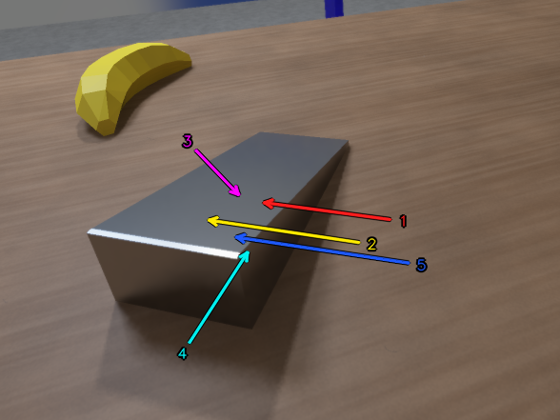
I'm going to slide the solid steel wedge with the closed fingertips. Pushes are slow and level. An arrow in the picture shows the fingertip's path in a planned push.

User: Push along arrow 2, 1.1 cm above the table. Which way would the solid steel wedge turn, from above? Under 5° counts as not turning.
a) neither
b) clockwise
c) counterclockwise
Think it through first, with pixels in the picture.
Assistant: The push goes from (358, 242) to (209, 220).
In the picture, it goes mostly left.
The center of mass is at (236, 209).
The push's line passes below the center of mass.
Pushing left, below the center of mass, turns it clockwise.
Answer: b
